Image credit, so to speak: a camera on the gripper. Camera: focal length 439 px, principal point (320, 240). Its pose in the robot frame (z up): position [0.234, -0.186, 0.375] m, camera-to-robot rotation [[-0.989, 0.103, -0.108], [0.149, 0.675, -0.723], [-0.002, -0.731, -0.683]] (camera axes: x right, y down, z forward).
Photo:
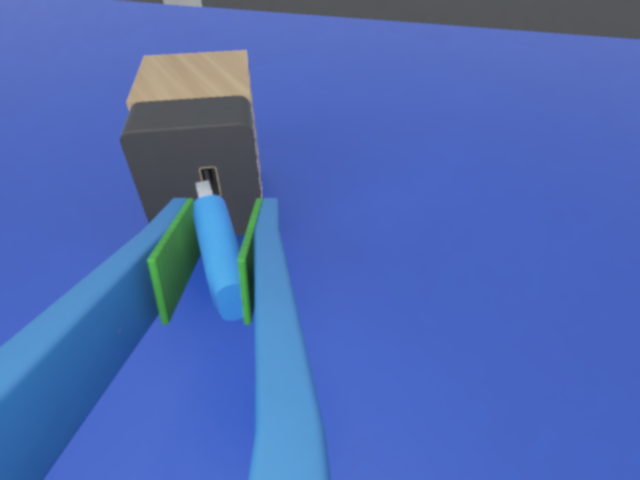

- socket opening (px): (210, 182)
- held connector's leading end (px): (205, 196)
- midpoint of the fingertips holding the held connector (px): (228, 226)
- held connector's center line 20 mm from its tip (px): (215, 233)
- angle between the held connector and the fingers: 23°
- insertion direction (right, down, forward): [-0.15, -0.67, 0.72]
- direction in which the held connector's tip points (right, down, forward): [-0.33, -0.62, 0.71]
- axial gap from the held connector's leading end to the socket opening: 16 mm
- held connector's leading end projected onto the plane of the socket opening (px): (207, 169)
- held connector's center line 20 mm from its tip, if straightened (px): (202, 236)
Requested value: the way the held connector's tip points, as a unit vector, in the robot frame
[0.19, -0.98, -0.03]
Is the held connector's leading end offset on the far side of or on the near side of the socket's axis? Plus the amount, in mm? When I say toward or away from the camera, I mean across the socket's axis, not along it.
5 mm to the near side
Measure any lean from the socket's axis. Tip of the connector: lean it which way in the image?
Right
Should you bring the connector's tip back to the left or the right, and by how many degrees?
The right, 10°
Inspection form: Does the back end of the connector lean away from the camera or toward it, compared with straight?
The back end leans 4° toward the camera.
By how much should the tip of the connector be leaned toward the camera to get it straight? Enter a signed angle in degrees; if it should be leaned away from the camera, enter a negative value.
4°
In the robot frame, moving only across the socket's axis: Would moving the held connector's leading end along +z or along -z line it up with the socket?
-z
